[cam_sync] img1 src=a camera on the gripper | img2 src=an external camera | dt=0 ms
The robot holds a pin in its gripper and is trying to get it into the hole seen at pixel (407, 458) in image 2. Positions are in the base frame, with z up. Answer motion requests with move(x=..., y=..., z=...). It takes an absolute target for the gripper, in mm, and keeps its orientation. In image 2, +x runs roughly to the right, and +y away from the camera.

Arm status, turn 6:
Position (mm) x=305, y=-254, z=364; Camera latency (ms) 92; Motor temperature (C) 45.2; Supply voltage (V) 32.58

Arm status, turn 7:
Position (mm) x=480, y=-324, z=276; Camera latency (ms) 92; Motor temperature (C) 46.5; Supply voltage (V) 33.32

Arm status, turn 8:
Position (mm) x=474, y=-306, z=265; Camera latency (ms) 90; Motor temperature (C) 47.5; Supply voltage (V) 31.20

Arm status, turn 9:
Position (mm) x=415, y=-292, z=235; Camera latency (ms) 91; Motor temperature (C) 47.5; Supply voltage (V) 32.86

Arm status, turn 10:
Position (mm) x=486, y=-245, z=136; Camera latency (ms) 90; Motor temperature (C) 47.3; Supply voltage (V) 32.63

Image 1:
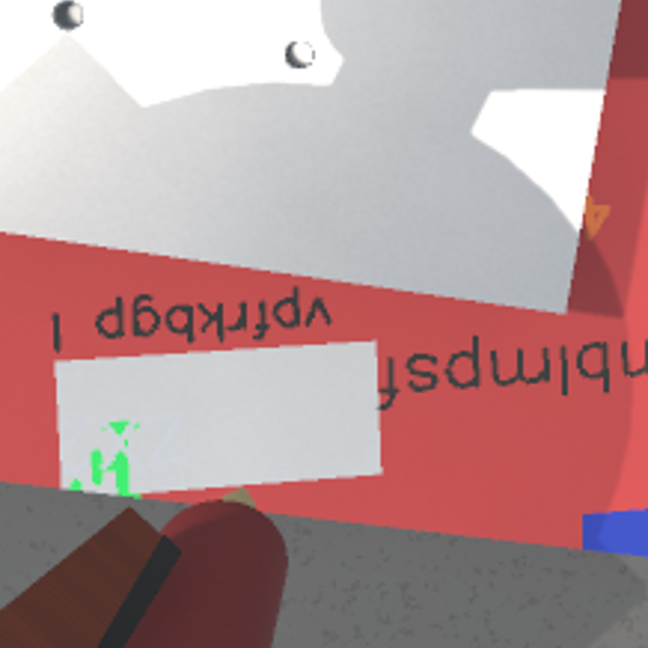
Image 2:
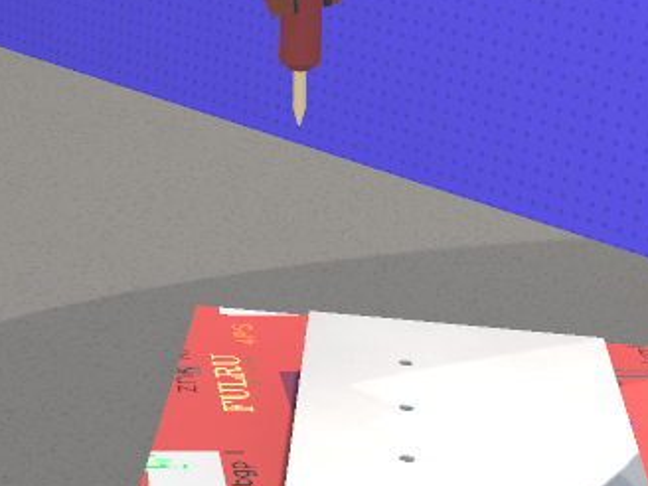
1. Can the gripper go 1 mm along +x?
move(x=487, y=-245, z=136)
